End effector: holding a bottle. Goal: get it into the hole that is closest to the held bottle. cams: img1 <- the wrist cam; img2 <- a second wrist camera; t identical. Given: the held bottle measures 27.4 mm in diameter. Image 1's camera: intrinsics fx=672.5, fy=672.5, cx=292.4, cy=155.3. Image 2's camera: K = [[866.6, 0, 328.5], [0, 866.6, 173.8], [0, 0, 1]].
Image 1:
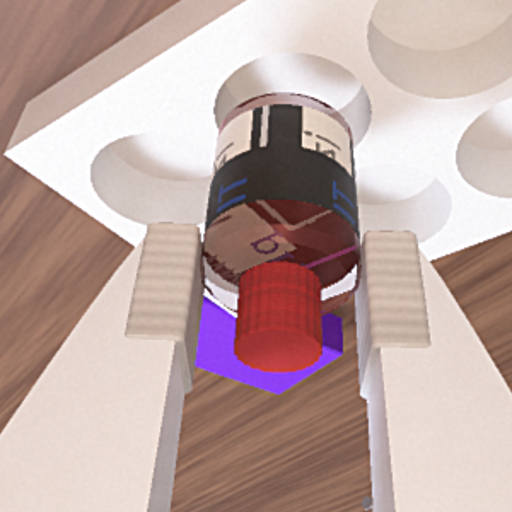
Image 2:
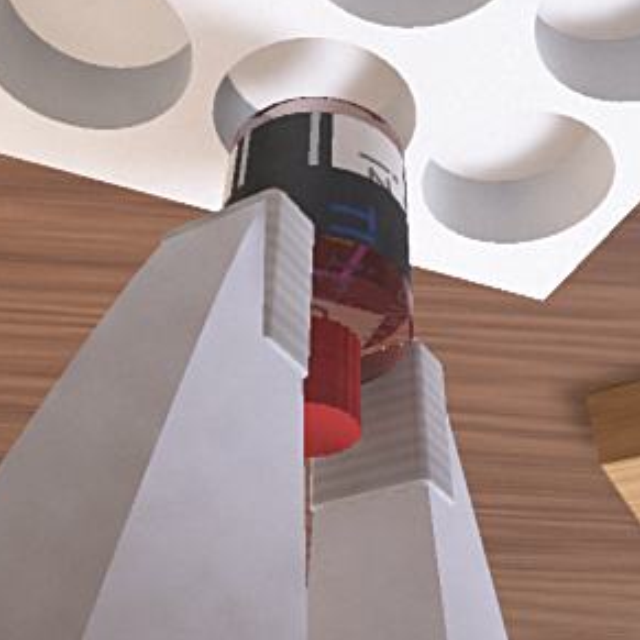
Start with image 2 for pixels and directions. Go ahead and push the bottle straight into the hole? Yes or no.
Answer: Yes. It's lined up and straight, so push it straight in.
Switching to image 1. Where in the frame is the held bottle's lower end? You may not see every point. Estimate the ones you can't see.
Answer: (285, 138)
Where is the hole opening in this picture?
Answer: (292, 116)
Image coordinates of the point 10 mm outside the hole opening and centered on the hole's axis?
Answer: (291, 149)
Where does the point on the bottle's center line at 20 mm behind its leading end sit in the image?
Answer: (282, 213)
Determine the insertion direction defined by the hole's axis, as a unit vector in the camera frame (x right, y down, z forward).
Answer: [0.02, -0.71, 0.70]
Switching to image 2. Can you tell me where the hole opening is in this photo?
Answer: (314, 120)
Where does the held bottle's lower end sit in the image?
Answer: (317, 154)
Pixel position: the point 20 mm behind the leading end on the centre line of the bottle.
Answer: (313, 252)
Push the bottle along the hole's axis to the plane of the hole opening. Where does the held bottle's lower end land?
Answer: (318, 125)
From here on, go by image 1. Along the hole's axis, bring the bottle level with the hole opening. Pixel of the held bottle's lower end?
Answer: (286, 116)
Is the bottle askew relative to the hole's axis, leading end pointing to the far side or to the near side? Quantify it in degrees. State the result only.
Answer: 0°
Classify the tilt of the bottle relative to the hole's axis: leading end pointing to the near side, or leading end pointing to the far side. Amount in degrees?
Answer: 0°
